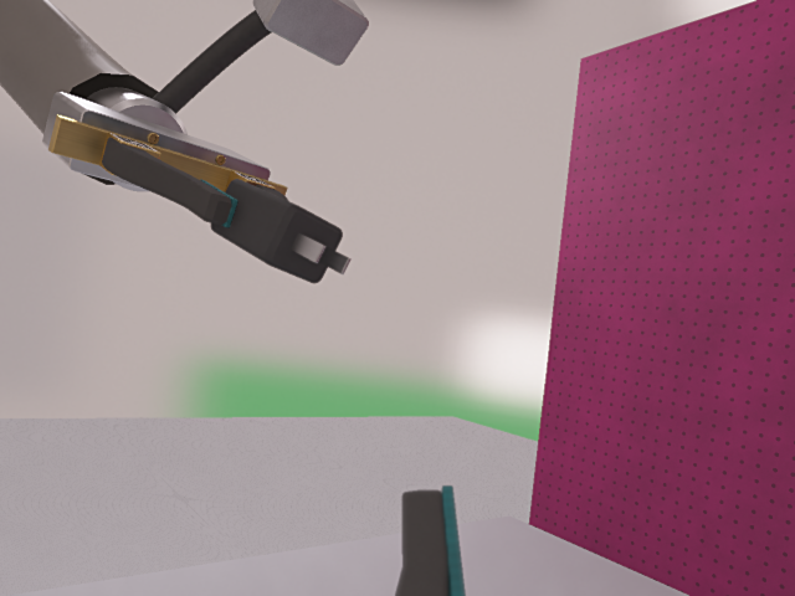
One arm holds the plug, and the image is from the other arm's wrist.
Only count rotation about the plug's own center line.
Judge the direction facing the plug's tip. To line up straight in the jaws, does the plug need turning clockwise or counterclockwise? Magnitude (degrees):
10 degrees counterclockwise
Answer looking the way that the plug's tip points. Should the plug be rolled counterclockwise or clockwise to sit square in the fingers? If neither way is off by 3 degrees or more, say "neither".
clockwise
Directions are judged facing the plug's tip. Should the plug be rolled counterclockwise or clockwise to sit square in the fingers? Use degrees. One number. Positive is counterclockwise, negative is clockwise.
10
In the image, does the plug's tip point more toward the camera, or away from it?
toward
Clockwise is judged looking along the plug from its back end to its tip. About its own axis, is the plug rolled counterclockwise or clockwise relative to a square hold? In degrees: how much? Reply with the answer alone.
10 degrees counterclockwise
